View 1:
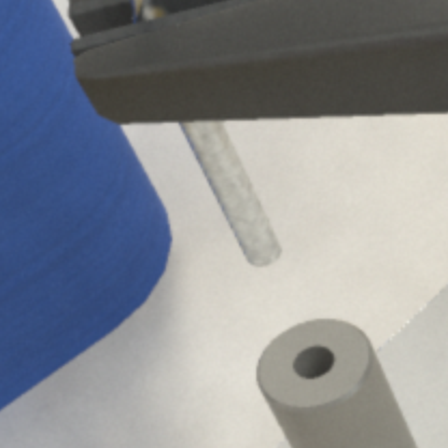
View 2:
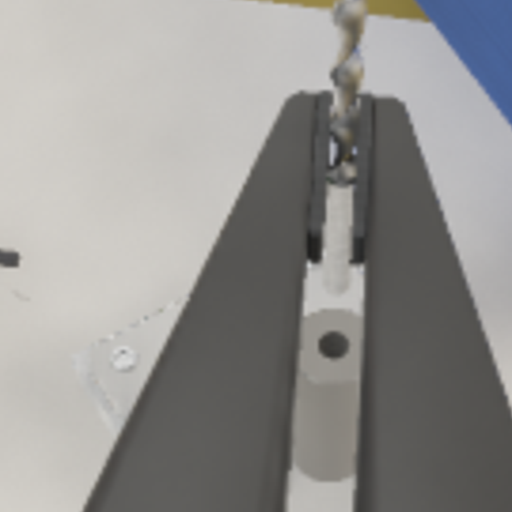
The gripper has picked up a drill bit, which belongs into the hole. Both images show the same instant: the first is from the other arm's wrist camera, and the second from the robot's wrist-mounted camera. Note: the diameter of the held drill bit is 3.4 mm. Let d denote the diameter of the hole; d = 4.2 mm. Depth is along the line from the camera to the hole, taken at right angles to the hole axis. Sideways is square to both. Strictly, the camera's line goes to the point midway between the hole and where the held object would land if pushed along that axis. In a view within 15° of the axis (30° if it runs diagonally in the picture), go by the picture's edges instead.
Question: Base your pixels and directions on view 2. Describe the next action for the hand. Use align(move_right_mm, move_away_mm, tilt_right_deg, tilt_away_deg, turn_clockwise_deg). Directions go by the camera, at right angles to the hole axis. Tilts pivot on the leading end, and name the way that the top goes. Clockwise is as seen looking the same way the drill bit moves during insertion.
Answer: align(0.0, 0.3, 0, 0, 0)
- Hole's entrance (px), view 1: (313, 362)
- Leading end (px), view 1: (264, 255)
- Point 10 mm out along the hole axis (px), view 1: (283, 300)
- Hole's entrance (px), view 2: (333, 345)
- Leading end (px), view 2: (336, 284)
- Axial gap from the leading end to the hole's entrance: 16.5 mm
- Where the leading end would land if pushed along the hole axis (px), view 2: (333, 347)
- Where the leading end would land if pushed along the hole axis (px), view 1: (317, 361)
